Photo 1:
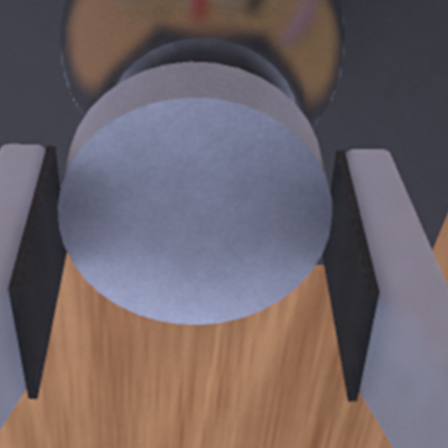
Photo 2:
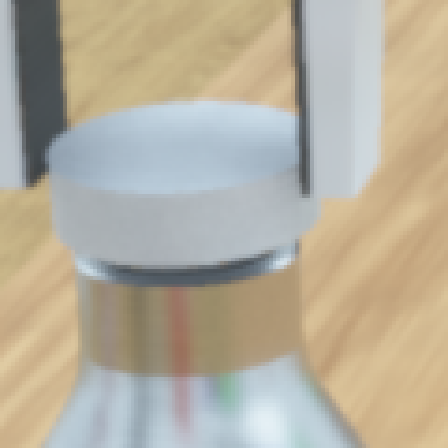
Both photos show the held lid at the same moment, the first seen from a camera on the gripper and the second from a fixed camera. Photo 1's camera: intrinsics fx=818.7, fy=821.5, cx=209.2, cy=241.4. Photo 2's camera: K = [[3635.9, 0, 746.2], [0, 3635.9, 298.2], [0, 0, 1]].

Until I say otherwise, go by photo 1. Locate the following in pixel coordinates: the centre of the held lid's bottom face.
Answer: [195, 180]
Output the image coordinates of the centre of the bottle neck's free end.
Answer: [202, 174]
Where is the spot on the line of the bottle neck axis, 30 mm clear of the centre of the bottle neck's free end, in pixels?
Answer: [202, 302]
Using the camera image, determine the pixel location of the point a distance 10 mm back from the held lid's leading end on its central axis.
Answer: [195, 216]
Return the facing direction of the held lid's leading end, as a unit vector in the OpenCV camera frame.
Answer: [-0.02, -0.59, 0.81]
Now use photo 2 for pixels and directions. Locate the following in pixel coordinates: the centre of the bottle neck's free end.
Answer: [187, 246]
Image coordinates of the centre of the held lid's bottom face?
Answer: [188, 218]
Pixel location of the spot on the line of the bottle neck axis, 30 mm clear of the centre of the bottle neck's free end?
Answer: [175, 52]
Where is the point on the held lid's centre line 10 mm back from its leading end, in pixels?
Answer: [183, 155]
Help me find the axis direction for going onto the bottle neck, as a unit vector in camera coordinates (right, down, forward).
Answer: [0.00, 0.94, 0.34]
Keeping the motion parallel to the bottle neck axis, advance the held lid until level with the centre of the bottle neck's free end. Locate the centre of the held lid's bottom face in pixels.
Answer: [190, 252]
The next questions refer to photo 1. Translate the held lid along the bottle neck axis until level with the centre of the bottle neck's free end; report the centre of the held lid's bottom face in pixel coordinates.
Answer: [195, 161]
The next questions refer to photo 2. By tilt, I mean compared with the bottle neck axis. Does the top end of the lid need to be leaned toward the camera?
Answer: No
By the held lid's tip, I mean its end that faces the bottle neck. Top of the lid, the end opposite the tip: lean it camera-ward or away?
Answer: Away
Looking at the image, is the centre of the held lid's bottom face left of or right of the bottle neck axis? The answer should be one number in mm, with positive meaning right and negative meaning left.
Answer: 0.4
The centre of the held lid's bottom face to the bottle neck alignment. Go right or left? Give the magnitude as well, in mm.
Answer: left, 0.4 mm
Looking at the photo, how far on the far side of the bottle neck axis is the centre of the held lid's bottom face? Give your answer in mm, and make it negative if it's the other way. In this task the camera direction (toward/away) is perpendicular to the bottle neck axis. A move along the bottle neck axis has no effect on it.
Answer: -2.8
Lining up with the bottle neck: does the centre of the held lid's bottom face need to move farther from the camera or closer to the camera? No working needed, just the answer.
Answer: farther
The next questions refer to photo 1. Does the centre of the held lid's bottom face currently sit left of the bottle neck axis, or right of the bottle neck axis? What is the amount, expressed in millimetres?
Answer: left, 1.1 mm
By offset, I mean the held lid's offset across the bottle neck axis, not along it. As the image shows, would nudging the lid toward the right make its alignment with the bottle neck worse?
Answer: No
